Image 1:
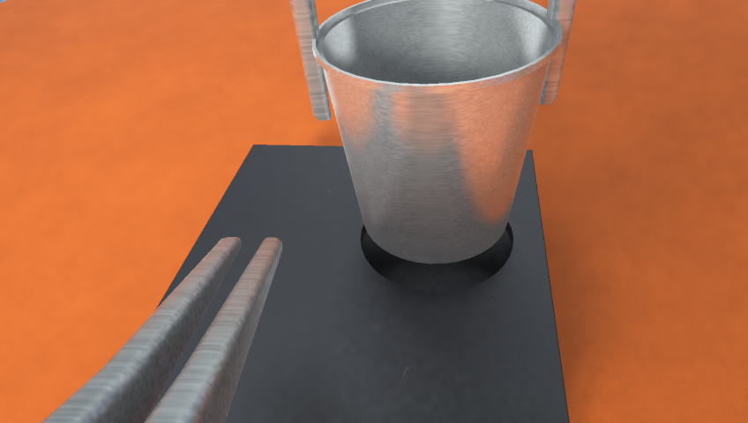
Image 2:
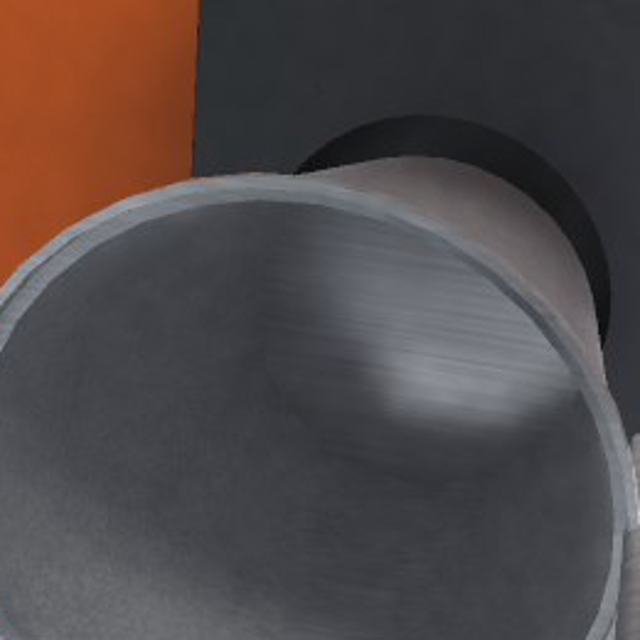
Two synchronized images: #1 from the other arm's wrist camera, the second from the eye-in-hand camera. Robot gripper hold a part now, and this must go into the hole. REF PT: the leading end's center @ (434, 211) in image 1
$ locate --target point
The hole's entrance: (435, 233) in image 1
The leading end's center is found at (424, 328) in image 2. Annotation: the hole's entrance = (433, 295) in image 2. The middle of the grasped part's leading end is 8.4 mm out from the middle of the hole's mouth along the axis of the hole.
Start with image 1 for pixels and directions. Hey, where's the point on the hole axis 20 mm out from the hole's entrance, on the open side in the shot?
(435, 192)
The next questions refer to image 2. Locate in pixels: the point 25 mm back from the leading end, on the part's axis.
(387, 382)
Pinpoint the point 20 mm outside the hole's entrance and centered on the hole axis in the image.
(406, 332)
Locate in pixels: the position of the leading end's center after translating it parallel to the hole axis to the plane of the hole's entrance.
(435, 313)
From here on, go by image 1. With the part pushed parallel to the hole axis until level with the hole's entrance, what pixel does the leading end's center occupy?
(434, 228)
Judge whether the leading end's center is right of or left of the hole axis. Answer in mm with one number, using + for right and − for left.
-0.4
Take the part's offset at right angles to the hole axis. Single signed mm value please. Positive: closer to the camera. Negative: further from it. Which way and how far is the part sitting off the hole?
-2.9
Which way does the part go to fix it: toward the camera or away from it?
Toward the camera, 2.9 mm.
